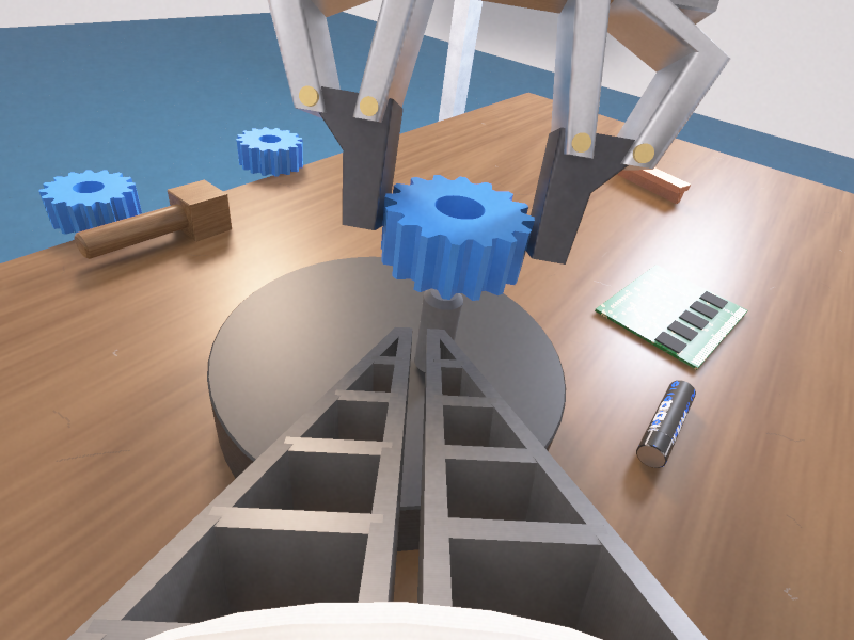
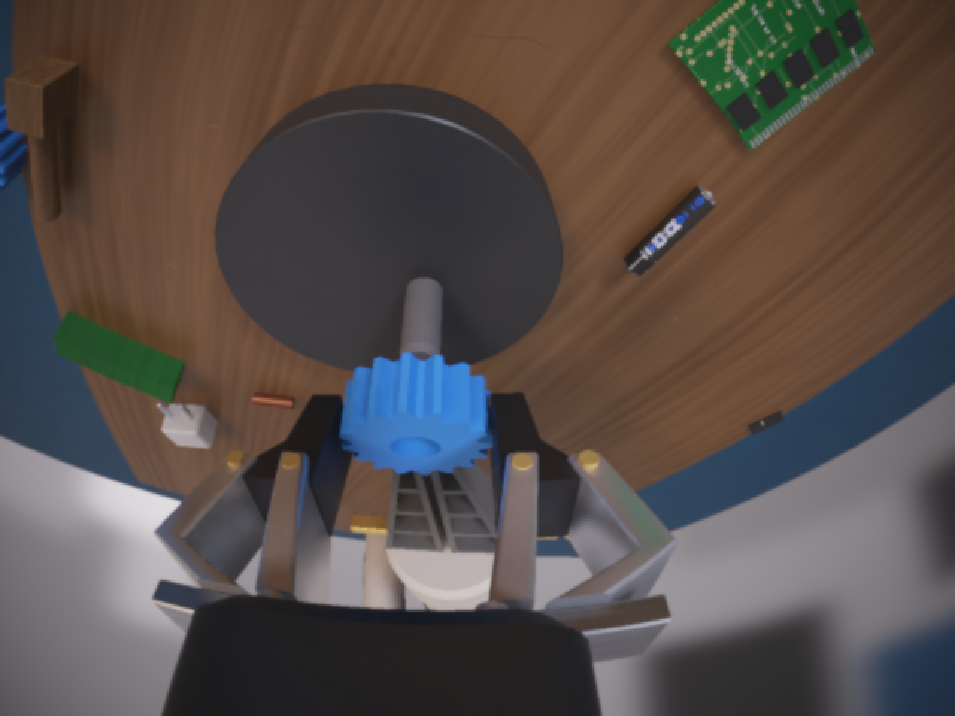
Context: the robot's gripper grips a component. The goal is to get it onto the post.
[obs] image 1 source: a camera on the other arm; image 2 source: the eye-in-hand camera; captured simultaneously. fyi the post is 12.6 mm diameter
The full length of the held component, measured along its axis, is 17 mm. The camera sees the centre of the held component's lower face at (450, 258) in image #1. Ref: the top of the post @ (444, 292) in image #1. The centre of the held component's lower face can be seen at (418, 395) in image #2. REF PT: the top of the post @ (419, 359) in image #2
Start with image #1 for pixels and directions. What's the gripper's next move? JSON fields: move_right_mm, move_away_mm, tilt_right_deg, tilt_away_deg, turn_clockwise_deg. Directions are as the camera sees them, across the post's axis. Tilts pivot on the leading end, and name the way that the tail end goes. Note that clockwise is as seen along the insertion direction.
{"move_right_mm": -0.1, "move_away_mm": 0.0, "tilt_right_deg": 0, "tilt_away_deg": 0, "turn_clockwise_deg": 0}
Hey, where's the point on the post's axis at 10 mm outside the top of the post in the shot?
(449, 265)
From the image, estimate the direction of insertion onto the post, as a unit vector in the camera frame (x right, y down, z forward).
[-0.12, 0.77, 0.62]
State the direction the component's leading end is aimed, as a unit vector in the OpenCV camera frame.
[-0.12, 0.77, 0.62]
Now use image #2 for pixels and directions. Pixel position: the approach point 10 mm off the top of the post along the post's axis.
(418, 387)
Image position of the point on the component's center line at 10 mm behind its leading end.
(416, 425)
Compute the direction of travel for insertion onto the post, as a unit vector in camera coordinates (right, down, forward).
[-0.03, -0.81, 0.59]
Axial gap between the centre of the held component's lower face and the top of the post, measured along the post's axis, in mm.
12.7 mm
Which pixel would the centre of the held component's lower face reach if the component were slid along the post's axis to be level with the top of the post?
(420, 360)
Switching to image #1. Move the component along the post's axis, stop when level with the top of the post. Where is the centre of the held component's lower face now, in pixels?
(444, 292)
